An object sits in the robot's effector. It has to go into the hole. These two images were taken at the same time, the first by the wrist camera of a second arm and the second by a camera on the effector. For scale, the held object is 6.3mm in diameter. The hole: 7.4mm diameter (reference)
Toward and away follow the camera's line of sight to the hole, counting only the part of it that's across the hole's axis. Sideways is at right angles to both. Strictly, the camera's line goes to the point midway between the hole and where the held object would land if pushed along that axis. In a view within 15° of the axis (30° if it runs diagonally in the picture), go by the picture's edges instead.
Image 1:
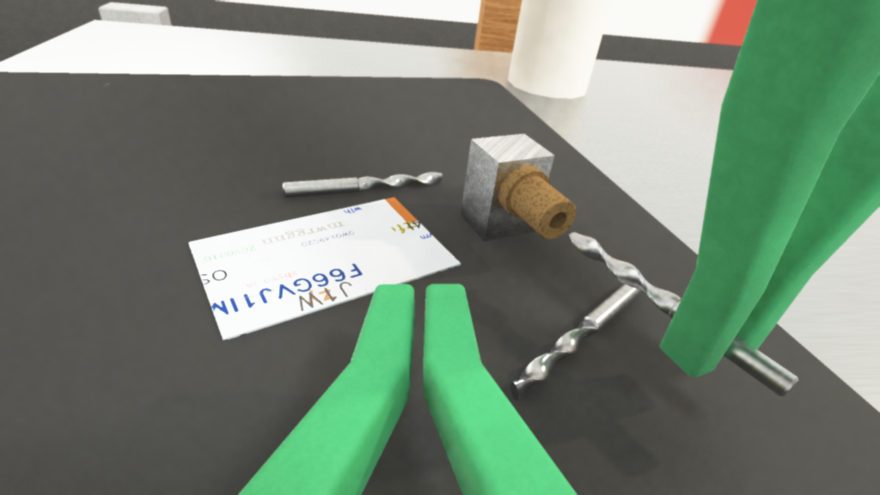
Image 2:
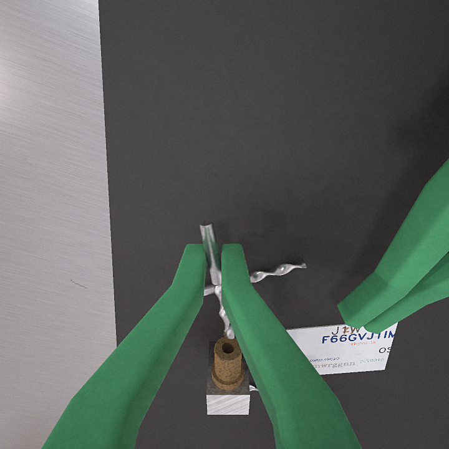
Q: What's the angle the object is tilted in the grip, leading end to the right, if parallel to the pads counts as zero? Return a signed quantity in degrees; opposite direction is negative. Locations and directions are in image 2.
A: 8
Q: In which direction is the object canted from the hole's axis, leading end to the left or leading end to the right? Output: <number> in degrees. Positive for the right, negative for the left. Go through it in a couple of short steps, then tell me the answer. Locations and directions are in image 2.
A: Leading end at [229, 336]
50 mm back along its center line: [214, 266]
If it were straight, that would be at [230, 265]
The difference has a component of 15.4 px to the left
At about 2.1 px/mm, that's 15.4 / 2.1 = 7.3 mm
Its tail end leans asin(7.3 / 50) = 8° that way, so its leading end points to the right
Answer: 8
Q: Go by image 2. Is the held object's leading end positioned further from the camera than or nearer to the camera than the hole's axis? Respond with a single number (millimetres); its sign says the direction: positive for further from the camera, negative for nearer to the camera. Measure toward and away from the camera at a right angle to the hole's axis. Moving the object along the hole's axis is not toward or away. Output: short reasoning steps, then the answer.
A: Image 2: leading end at [229, 336], hole at [228, 347]
Image 1: leading end at [573, 236], hole at [558, 220]
Let g be the gap along the axis, d the offset away from image 2's camera, and s the offset to the right in image 2
s ≈ 0.7 mm
In image 2 it looks 5.8 mm out along the axis: 0.59 g + 0.81 d = 5.8
In image 1 it looks 0.5 mm across the axis (down is positive): 0.79 d + 0.61 s = 0.5
Solving: g = 9.7 mm, d = 0.1 mm
Answer: 0.1
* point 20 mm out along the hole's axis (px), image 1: [594, 252]
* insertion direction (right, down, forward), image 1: [-0.43, -0.56, 0.71]
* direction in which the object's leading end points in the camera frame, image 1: [-0.55, -0.53, 0.64]
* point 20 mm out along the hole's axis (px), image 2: [228, 323]
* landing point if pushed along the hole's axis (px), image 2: [229, 347]
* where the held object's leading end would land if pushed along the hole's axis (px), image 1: [556, 221]
